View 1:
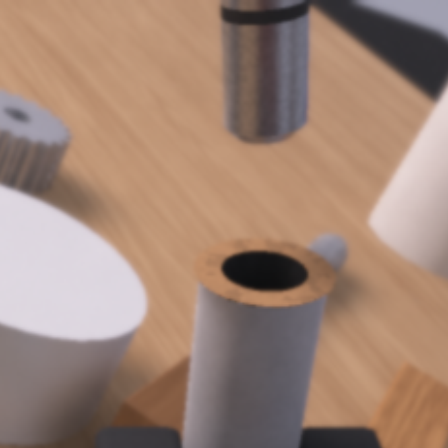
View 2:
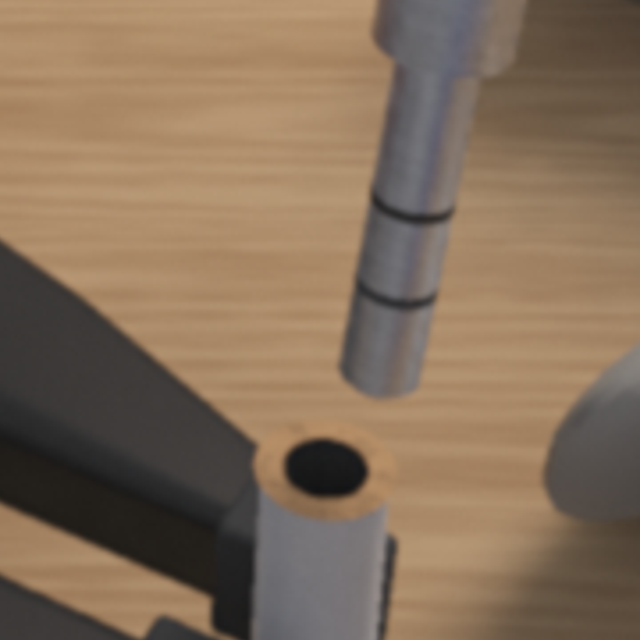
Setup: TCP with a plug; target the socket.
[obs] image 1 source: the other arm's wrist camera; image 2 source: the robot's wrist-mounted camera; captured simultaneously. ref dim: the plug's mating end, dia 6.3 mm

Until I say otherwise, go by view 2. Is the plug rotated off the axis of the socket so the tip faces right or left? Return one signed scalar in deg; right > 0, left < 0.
-5
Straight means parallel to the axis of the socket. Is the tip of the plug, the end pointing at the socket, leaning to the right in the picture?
No
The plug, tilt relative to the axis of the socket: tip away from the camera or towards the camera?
Towards
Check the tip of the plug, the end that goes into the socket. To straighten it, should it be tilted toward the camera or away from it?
Away from it
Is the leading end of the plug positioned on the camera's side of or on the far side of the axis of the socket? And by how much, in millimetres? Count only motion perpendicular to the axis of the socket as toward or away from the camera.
1 mm to the camera's side
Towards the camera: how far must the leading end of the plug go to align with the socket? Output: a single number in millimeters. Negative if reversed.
-1
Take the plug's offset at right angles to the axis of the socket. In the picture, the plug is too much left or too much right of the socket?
Too much right
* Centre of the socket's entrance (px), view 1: [264, 271]
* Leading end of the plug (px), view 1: [265, 134]
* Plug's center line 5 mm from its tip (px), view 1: [265, 68]
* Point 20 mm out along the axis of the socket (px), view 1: [300, 14]
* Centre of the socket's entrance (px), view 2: [325, 468]
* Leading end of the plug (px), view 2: [377, 382]
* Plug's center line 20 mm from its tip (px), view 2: [419, 161]
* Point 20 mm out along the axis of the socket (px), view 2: [339, 270]
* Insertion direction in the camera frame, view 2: [0.01, 0.88, 0.47]
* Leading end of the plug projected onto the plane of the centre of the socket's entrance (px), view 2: [369, 478]
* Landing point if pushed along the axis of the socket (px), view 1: [250, 250]
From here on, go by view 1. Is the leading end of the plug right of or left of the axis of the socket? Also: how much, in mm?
1 mm left
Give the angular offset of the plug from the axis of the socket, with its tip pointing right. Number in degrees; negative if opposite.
+7
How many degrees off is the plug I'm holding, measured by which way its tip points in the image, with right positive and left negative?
7°
